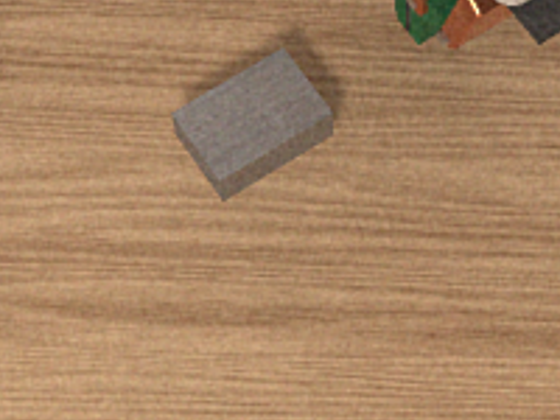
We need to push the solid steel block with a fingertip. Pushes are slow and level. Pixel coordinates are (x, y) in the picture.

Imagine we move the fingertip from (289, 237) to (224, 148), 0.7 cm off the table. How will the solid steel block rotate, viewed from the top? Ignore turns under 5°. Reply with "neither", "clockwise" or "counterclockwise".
clockwise

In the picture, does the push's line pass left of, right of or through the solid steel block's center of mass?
Left of it
